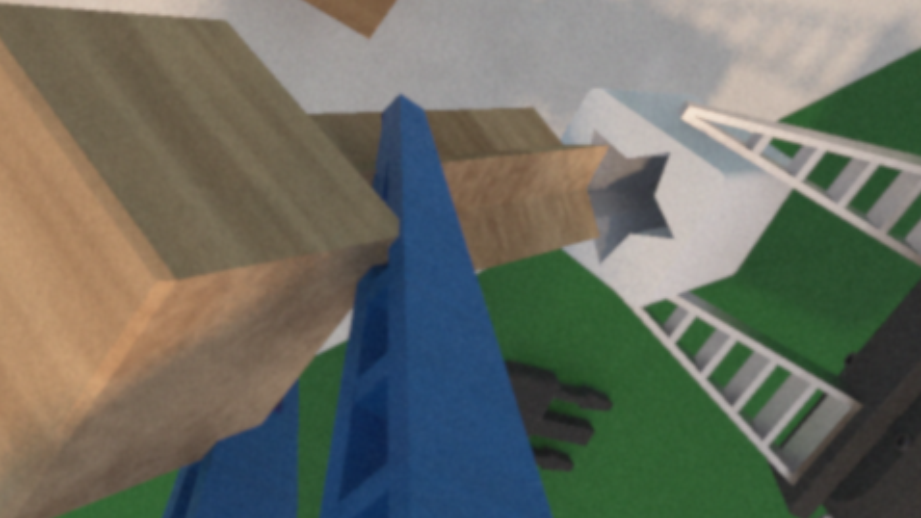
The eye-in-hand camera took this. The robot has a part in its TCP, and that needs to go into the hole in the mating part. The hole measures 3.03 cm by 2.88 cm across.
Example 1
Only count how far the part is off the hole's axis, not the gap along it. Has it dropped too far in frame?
No
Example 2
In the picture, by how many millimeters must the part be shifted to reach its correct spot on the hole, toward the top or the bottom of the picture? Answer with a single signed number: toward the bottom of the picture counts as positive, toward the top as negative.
+4.5 mm
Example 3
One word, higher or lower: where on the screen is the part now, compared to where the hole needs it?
higher
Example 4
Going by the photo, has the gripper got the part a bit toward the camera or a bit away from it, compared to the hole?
A bit away from the camera, 0.9 mm.
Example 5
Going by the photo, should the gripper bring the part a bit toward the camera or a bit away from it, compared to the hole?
A bit toward the camera, 0.9 mm.
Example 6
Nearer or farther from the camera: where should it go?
nearer
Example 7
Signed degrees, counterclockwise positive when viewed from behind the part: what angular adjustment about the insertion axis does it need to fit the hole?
+10
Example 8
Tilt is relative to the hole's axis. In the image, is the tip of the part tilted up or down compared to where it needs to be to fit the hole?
up
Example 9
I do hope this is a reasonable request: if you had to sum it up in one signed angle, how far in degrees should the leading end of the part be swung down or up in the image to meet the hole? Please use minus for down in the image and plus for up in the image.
-2°
